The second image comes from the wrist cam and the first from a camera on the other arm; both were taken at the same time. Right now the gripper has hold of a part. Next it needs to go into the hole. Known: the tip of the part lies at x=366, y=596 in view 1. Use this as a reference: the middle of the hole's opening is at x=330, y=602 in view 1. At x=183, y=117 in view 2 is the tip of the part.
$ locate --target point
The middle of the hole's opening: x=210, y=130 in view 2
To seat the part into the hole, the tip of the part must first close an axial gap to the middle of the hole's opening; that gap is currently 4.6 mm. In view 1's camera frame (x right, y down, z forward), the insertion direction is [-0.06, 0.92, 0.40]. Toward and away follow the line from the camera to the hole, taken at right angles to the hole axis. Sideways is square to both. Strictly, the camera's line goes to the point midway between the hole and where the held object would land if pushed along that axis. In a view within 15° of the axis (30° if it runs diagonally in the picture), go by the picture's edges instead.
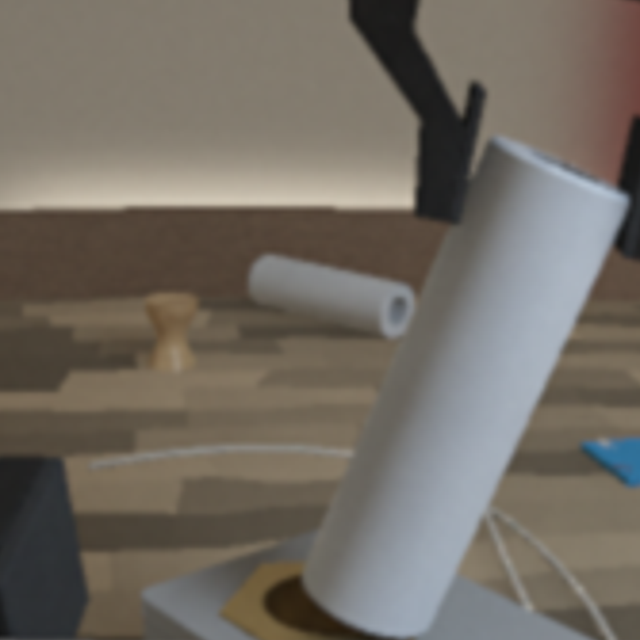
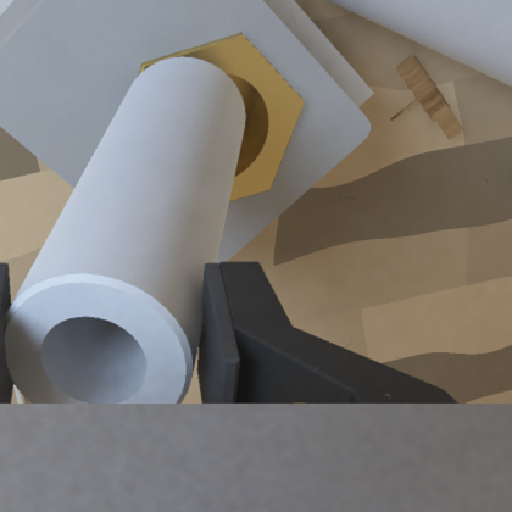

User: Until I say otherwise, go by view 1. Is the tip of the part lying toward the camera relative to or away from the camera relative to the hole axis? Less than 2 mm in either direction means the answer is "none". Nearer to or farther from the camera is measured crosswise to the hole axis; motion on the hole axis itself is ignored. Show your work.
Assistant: View 1: leading end at x=366, y=596, hole at x=330, y=602
View 2: leading end at x=183, y=117, hole at x=210, y=130
Let g be the gap along the axis, d the offset away from view 1's camera, and s the offset to the right in view 1
s ≈ 7.3 mm
In view 1 it looks 1.3 mm out along the axis: 0.88 g + 0.47 d - 0.01 s = 1.3
In view 2 it looks -5.7 mm out along the axis: 0.44 g + 0.78 d - 0.45 s = -5.7
Solving: g = 4.6 mm, d = -5.7 mm
So: Toward
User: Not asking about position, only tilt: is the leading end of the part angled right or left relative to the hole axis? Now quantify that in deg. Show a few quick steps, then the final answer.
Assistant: Leading end at x=366, y=596
50 mm back along its center line: x=467, y=372
If it were straight, that would be at x=378, y=353
The difference has a component of 90.7 px right
At about 5.49 px/mm, that's 90.7 / 5.49 = 16.5 mm
Its rear end leans asin(16.5 / 50) = 19° that way, so its leading end points left
So: Left, 19°
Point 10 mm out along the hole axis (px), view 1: x=331, y=558
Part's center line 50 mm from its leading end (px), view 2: x=145, y=221
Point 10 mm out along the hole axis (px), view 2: x=220, y=147
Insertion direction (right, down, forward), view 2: [-0.13, -0.53, 0.84]
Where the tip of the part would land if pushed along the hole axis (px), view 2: x=179, y=110
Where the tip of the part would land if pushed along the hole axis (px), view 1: x=366, y=616
